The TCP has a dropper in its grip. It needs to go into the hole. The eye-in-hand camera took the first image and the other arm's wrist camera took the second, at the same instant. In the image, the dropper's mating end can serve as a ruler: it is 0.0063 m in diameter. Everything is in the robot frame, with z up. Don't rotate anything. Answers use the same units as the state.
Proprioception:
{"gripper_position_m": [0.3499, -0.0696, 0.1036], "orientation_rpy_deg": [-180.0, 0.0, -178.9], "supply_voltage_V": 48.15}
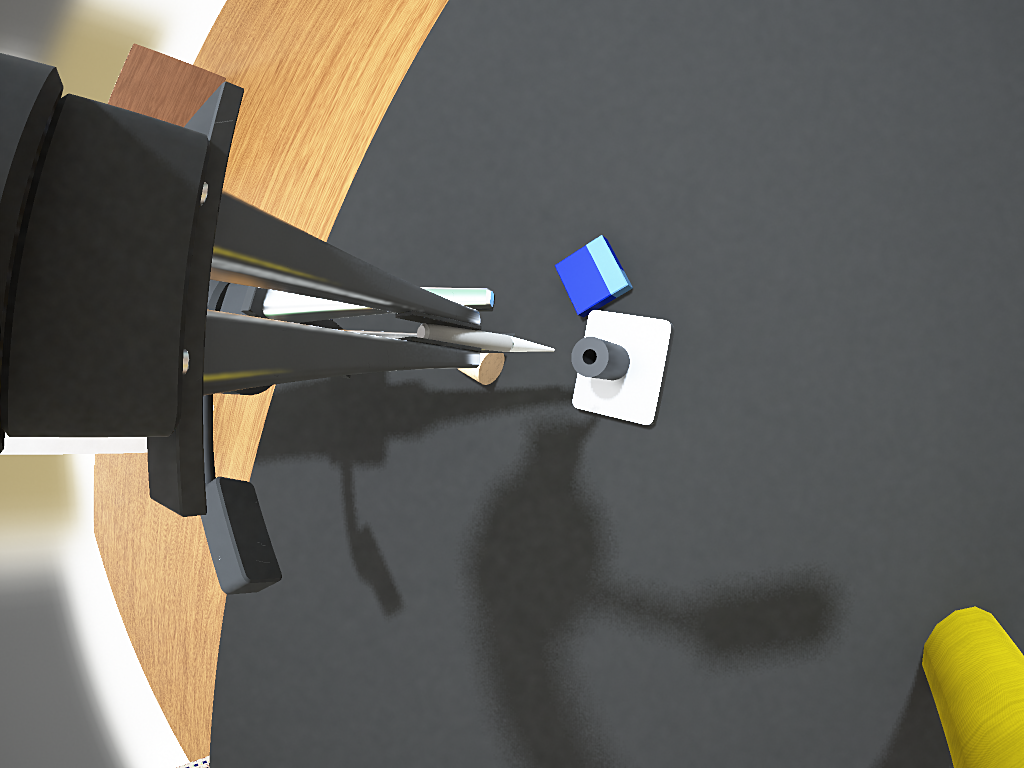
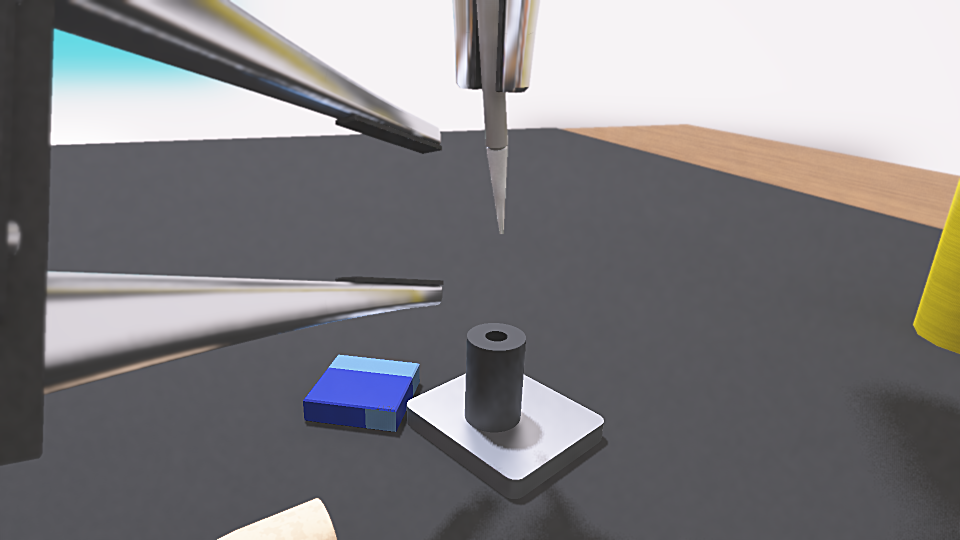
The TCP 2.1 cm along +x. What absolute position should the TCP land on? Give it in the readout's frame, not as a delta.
[0.3709, -0.0696, 0.1036]
